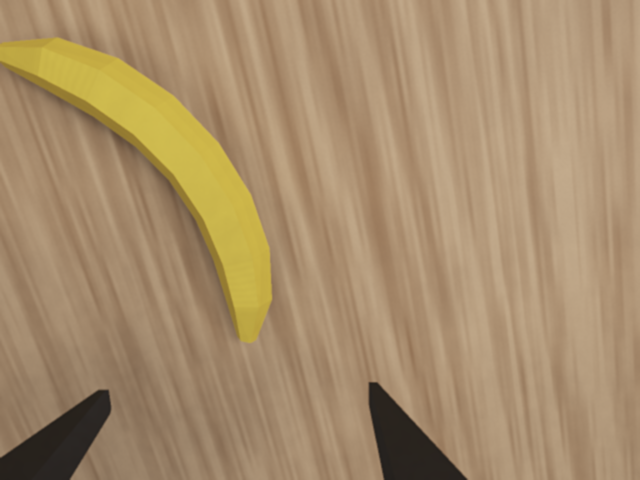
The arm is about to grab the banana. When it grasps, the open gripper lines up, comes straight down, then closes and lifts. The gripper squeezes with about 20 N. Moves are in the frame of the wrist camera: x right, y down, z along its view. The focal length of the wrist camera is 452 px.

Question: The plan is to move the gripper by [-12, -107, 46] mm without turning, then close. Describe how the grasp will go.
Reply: A finger hits the banana on the way in.

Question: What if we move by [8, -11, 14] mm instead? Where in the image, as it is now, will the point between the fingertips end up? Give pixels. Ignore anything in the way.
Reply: [271, 346]

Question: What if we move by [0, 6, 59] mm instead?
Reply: [265, 361]

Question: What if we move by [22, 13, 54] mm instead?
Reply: [318, 382]
